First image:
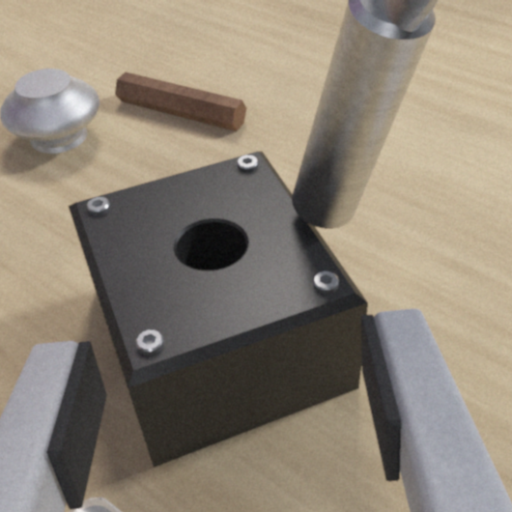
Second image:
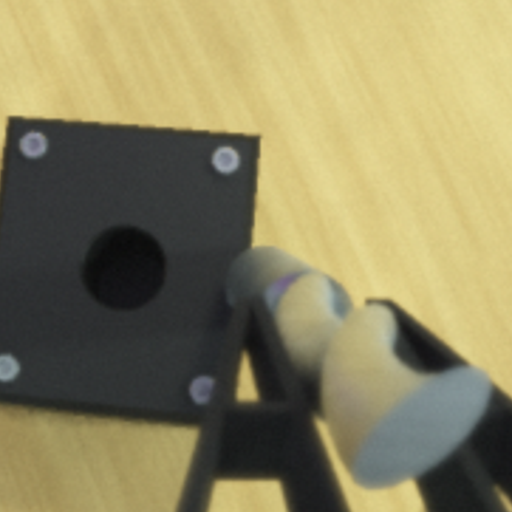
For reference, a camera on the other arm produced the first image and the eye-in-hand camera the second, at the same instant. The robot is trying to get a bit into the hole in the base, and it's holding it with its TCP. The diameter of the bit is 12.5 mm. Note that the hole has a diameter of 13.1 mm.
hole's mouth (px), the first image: (211, 243)
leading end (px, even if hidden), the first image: (322, 206)
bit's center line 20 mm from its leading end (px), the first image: (348, 133)
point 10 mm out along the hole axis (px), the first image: (205, 202)
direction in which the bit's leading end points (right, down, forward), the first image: [-0.15, 0.54, 0.83]
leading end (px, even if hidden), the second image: (263, 284)
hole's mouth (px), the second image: (123, 268)
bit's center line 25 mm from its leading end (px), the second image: (284, 303)
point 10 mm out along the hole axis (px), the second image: (118, 257)
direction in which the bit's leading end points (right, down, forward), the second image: [0.14, -0.03, 0.99]
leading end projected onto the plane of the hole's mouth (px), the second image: (262, 285)
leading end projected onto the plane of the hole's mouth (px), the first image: (322, 211)

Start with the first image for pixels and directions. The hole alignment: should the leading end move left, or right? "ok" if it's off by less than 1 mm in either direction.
left

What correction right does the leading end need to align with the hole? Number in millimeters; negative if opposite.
-21

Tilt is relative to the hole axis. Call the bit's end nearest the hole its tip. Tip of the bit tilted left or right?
Left

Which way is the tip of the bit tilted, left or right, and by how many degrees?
Left, 10 degrees

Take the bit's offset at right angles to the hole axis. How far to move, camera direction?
7 mm toward the camera.

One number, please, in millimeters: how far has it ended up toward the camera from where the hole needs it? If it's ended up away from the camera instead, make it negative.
-7 mm

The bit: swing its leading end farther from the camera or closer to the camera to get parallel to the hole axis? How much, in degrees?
11 deg closer

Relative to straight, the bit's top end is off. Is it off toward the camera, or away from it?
toward
